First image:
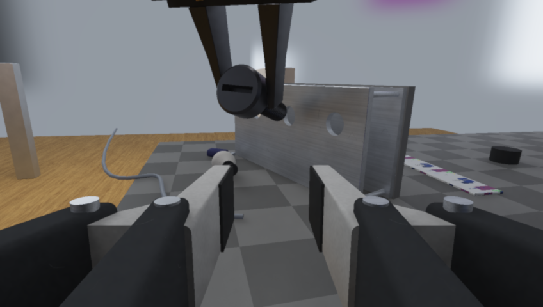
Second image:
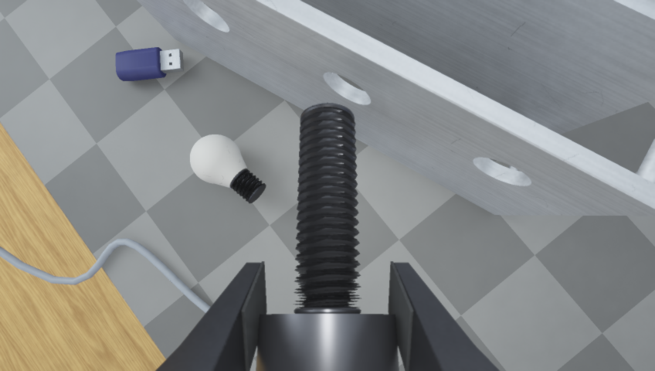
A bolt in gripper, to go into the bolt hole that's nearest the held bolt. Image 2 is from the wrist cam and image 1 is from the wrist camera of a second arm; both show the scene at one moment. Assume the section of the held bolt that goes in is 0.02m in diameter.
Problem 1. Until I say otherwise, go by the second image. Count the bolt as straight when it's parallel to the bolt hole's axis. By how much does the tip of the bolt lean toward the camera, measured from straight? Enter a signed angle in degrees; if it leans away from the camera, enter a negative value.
-24°
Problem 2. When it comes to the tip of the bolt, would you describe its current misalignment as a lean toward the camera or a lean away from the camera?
Away
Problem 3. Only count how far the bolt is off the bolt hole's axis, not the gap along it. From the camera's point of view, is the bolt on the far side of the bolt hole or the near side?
The near side
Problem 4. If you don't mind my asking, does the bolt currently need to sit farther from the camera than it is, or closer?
farther
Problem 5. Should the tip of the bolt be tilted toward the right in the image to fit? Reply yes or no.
yes
